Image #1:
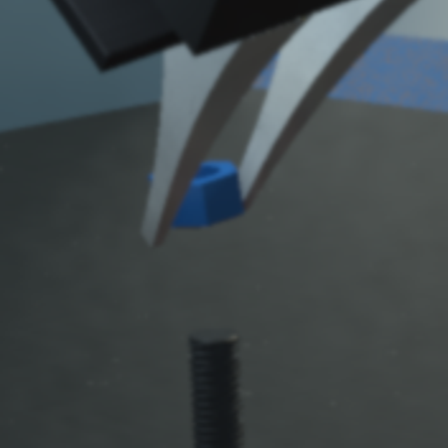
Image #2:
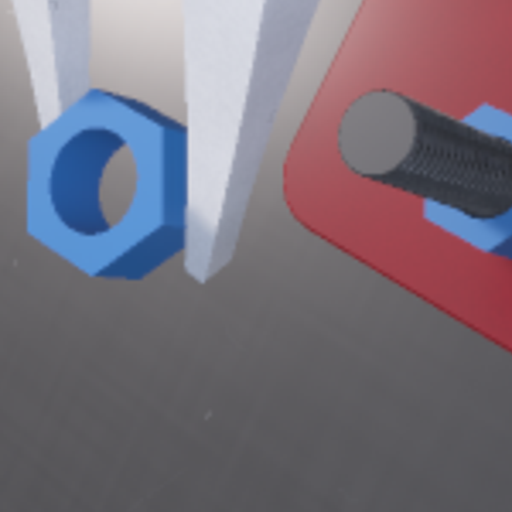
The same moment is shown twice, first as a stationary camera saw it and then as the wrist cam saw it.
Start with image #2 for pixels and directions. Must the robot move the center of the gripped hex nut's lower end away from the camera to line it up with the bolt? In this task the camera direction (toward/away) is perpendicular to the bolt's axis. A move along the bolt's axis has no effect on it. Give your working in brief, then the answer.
Image #2: leading end at (141, 189), bolt at (375, 133)
Image #1: leading end at (199, 216), bolt at (213, 334)
Let g be the gap along the axis, d the offset away from image #2's camera, and s the offset downward in image #2
s ≈ 15.8 mm
In image #2 it looks 23.7 mm out along the axis: 0.51 g + 0.86 d - 0.08 s = 23.7
In image #1 it looks 27.1 mm out along the axis: 0.97 g + 0.19 d + 0.16 s = 27.1
Solving: g = 22.2 mm, d = 15.8 mm
=> no
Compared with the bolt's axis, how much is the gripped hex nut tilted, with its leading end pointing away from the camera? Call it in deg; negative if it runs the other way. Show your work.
Leading end at (141, 189)
10 mm back along its center line: (93, 181)
If it were straight, that would be at (88, 176)
The difference has a component of 6.0 px toward the camera
At about 6.41 px/mm, that's 6.0 / 6.41 = 0.9 mm
Its back end leans asin(0.9 / 10) = 5° that way, so its leading end points away from the camera
=> 5
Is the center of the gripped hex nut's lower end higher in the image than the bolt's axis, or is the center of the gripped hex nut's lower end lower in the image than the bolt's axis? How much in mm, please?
15.8 mm lower
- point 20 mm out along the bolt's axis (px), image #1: (208, 246)
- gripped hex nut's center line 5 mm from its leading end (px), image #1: (196, 195)
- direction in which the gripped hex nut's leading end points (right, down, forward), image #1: [0.15, 0.98, 0.14]
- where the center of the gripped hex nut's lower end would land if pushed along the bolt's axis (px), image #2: (241, 215)
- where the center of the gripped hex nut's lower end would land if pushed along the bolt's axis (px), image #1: (204, 310)
